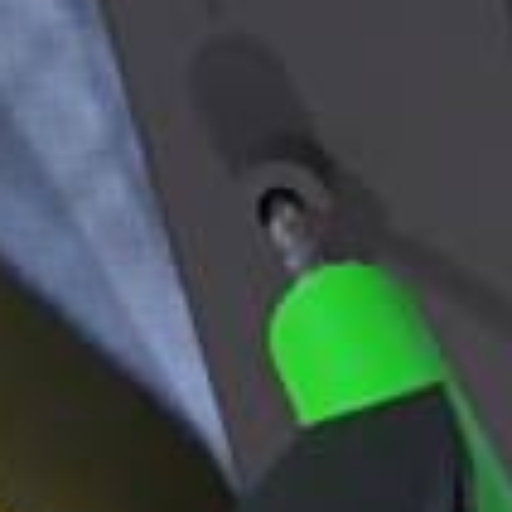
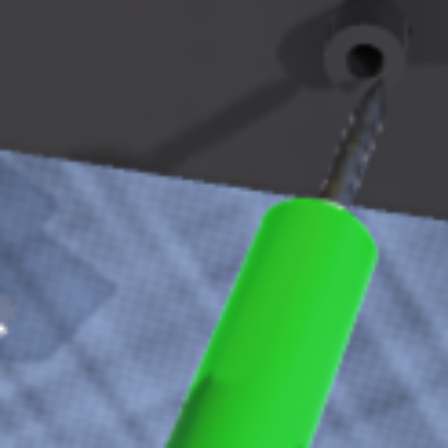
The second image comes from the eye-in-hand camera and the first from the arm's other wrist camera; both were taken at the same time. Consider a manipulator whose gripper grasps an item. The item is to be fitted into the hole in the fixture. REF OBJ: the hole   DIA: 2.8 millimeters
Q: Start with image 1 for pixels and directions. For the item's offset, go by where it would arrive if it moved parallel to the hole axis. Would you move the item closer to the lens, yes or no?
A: No
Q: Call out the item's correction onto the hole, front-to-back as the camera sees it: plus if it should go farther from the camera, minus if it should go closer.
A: +1.4 mm
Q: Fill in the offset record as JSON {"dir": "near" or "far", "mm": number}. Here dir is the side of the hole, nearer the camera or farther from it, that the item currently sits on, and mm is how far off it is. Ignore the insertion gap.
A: {"dir": "near", "mm": 1.4}
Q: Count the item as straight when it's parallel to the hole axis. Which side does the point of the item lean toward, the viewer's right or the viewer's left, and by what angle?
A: The viewer's left, 19°
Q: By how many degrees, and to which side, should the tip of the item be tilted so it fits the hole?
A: 19° to the right
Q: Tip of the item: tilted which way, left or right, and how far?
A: 19° to the left
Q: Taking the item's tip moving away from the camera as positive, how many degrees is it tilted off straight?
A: -2°
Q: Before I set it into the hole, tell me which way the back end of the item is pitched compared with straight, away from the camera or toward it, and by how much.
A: Away from the camera by 2°
